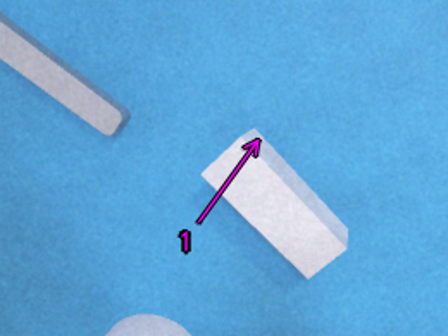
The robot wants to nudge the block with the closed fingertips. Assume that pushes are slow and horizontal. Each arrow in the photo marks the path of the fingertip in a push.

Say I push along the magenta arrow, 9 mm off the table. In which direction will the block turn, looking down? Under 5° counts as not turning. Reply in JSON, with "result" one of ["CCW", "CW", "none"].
{"result": "CW"}
